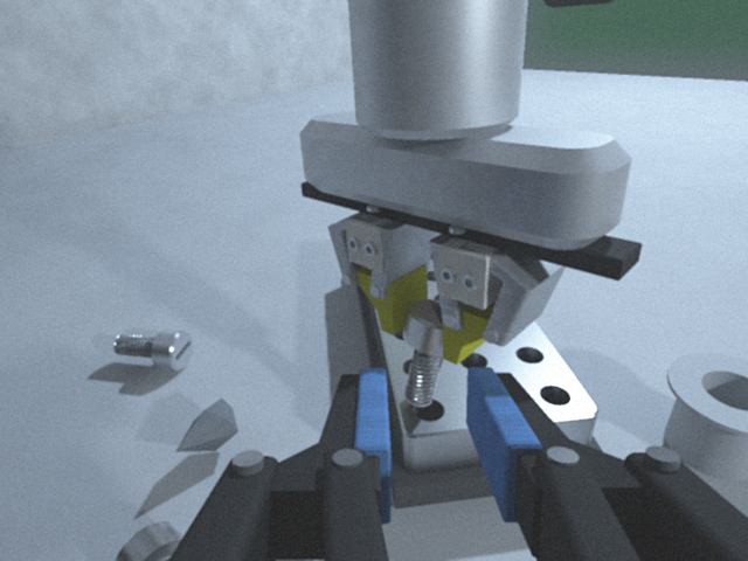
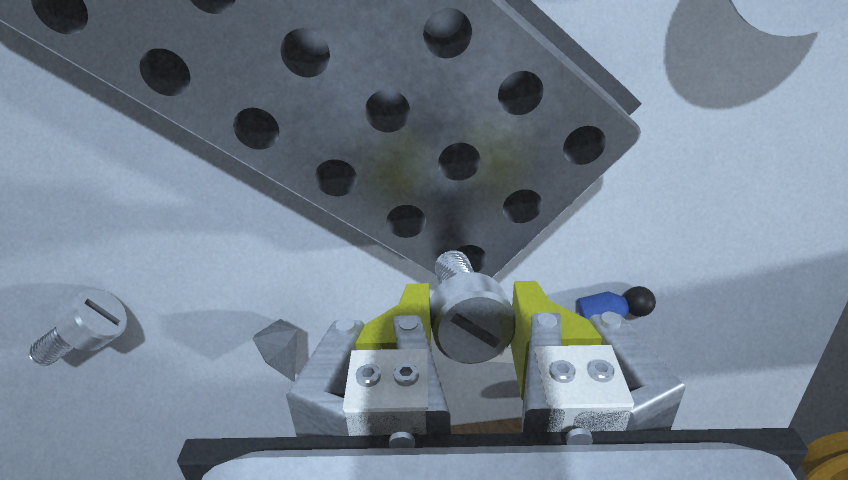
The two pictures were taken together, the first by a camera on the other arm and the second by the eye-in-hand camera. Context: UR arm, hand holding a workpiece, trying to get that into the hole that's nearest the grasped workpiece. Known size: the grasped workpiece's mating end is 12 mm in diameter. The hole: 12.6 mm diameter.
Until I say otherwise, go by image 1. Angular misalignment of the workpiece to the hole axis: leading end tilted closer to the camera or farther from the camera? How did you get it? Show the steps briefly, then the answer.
If it were straight, the workpiece would be seen about 46° from end-on
It's seen about 54° from end-on
Its rear end leans 54 - 46 = 8° farther from the camera, so its leading end points closer to the camera
Final answer: closer
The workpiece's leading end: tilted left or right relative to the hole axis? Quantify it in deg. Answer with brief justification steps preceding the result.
Leading end at (417, 397)
30 mm back along its center line: (433, 334)
If it were straight, that would be at (418, 338)
The difference has a component of 14.9 px right
At about 2.68 px/mm, that's 14.9 / 2.68 = 5.6 mm
Its rear end leans asin(5.6 / 30) = 11° that way, so its leading end points left
Final answer: left, 11 degrees
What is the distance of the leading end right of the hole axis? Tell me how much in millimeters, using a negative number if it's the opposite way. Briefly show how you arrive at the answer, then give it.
Leading end at (417, 397), hole at (429, 409)
Gap along the axis ≈ 2.7 mm
Pushed straight in, it lands at (417, 402)
Its miss has a component of 11.4 px left
Scale that way ≈ 2.5 px/mm
Offset = 11.4 / 2.5 = 4.6 mm
Final answer: -4.6
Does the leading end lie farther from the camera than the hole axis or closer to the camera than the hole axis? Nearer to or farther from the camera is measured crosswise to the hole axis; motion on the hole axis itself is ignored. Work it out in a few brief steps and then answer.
Image 1: leading end at (417, 397), hole at (429, 409)
Image 2: leading end at (452, 265), hole at (468, 260)
Let g be the gap along the axis, d the offset away from image 1's camera, and s the offset to the right in image 1
s ≈ -4.6 mm
In image 1 it looks 4.4 mm out along the axis: 0.71 g + 0.7 d + 0.01 s = 4.4
In image 2 it looks 0.9 mm out along the axis: 0.62 g - 0.69 d - 0.37 s = 0.9
Solving: g = 2.7 mm, d = 3.6 mm
Final answer: farther
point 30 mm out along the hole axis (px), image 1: (430, 350)
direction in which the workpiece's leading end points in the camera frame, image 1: [-0.16, 0.90, 0.40]
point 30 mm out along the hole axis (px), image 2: (480, 322)
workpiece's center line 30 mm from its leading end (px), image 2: (469, 312)
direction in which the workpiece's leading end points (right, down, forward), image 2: [-0.11, -0.39, 0.91]
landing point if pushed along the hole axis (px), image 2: (451, 260)
